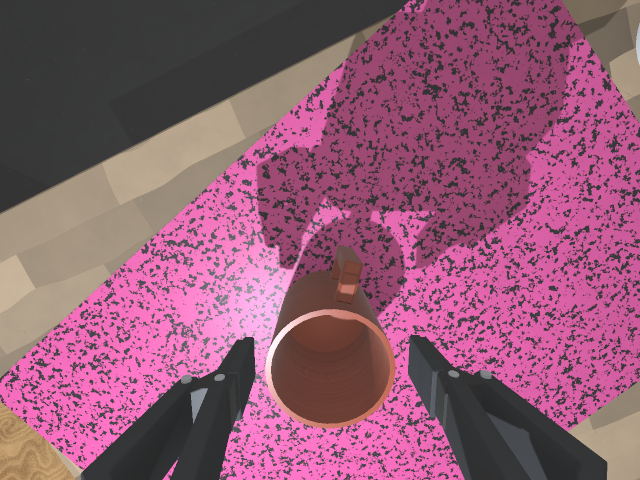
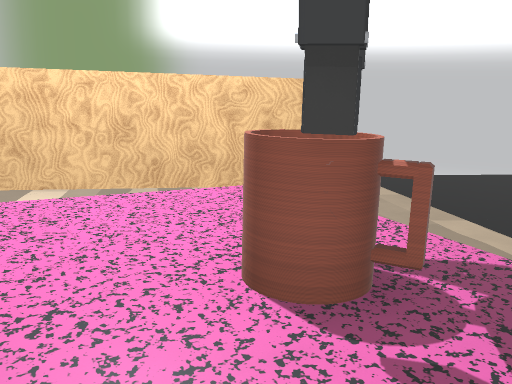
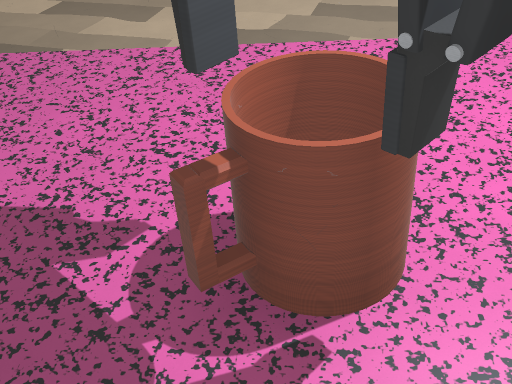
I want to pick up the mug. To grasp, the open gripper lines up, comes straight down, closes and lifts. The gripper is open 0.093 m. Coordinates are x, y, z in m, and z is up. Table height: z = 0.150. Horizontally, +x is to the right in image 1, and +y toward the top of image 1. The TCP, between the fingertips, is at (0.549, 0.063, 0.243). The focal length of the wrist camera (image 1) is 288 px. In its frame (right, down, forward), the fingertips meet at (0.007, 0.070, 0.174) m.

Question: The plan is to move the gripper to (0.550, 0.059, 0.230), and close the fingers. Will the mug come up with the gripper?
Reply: Yes.
